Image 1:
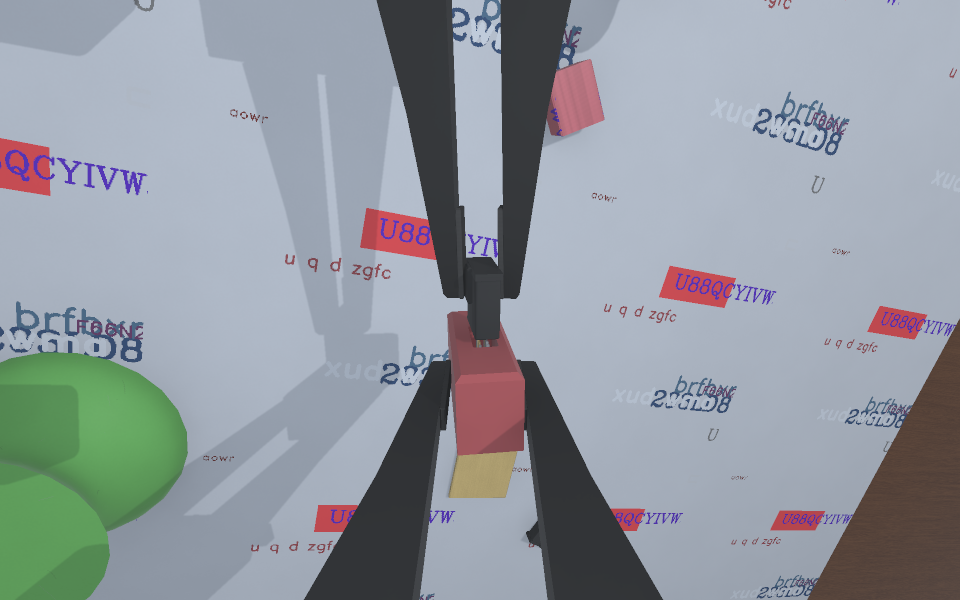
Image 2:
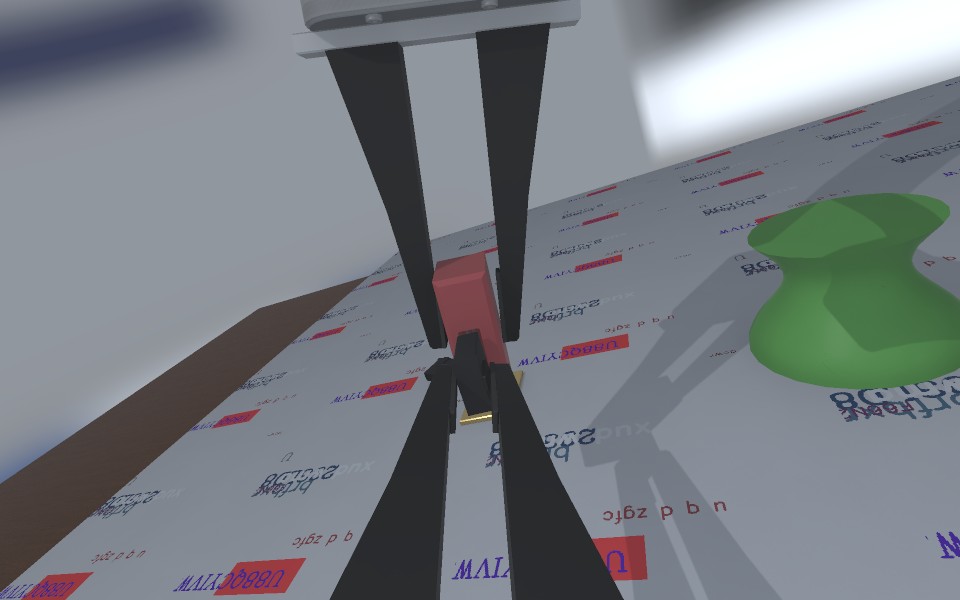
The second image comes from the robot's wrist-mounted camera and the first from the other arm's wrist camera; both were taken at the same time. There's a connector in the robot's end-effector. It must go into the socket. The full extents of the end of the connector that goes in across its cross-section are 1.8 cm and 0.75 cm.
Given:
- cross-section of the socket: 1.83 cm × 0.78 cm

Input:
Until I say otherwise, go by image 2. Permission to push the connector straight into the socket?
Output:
Not yet. Turn the connector 3° clockwise, as seen from its rear end. Then push it straight in.
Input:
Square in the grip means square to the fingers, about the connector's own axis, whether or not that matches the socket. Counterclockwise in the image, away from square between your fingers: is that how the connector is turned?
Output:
Yes
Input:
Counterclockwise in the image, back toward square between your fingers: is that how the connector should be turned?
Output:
No
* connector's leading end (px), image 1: (482, 328)
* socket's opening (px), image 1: (482, 335)
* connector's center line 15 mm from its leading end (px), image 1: (483, 282)
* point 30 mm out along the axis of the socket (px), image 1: (481, 241)
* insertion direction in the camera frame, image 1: [0.01, 0.96, 0.30]
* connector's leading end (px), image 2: (474, 356)
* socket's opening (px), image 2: (474, 352)
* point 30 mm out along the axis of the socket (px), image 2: (473, 402)
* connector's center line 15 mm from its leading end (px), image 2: (472, 378)
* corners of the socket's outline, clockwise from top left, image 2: (457, 332), (479, 327), (490, 372), (469, 376)
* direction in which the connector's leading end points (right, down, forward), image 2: [0.02, -0.36, 0.93]
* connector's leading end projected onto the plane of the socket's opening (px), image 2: (474, 352)
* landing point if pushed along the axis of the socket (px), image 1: (482, 335)
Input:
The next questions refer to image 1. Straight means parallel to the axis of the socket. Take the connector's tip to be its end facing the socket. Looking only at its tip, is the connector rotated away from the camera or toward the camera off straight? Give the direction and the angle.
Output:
Away from the camera, 2°
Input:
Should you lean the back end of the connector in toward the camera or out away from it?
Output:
away
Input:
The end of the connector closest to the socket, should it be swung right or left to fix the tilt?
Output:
It should be swung right.
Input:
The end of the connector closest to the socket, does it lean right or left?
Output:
It leans left.
